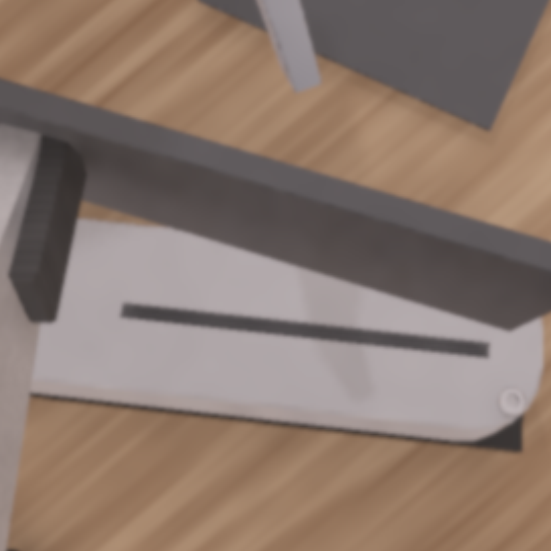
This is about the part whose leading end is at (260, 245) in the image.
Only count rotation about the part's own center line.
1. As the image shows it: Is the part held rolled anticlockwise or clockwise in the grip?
Clockwise
